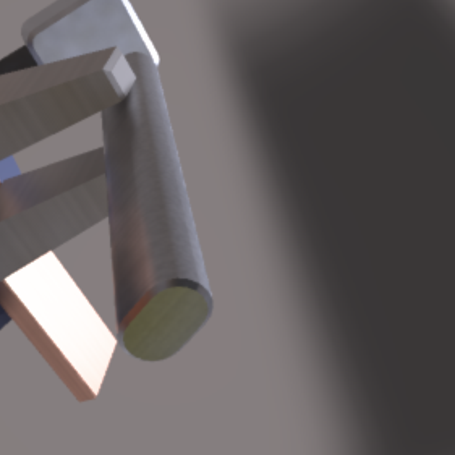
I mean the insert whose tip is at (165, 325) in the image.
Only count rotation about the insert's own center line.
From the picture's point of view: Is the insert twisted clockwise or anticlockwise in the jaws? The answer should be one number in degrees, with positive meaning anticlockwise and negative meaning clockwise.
25
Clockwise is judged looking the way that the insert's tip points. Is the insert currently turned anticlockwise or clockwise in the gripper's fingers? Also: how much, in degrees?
Clockwise, 25 degrees
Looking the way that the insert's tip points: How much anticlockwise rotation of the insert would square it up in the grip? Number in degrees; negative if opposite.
25
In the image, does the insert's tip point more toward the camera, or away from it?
Toward
